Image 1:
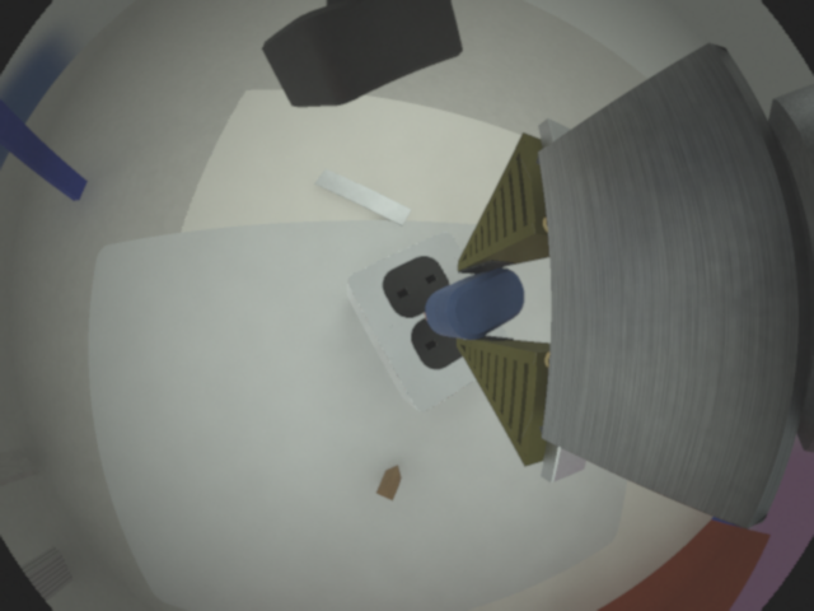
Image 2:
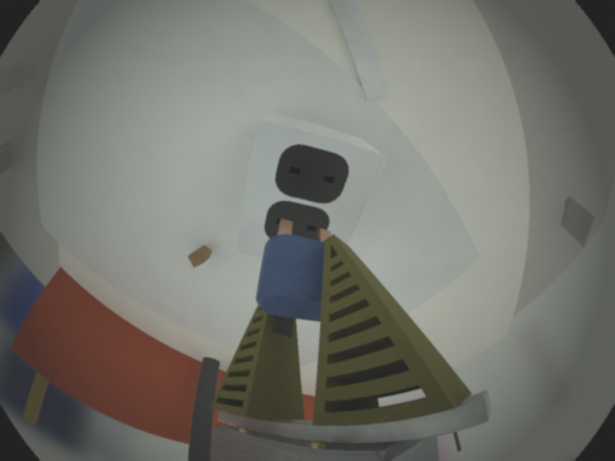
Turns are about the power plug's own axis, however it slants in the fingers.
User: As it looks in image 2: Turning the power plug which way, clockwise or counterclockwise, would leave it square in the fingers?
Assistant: clockwise
